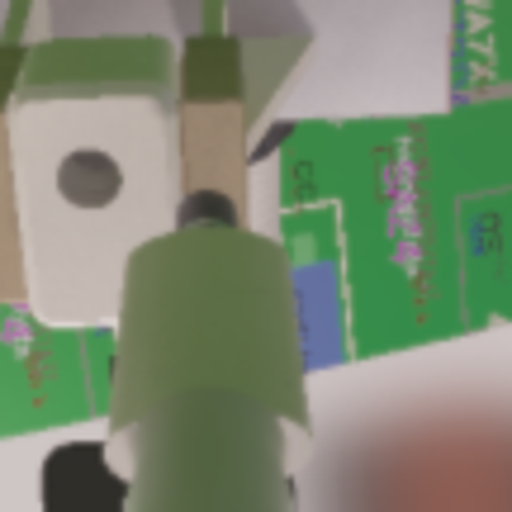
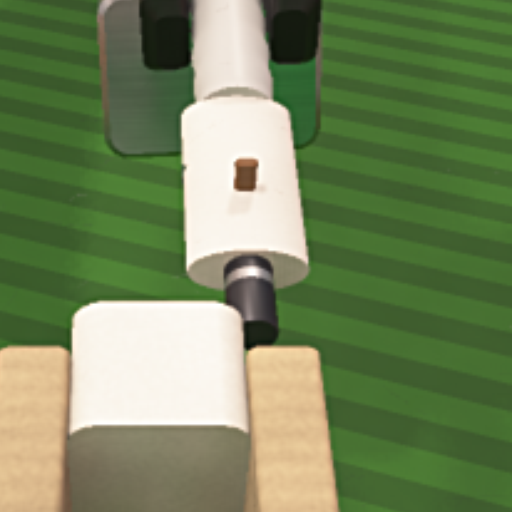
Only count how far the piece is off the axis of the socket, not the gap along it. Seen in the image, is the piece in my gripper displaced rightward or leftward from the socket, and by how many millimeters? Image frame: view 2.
Rightward, 12.1 mm
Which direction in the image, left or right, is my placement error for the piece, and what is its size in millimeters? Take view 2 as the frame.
Right, 12.1 mm
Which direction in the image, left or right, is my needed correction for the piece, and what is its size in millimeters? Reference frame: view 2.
Left, 12.1 mm
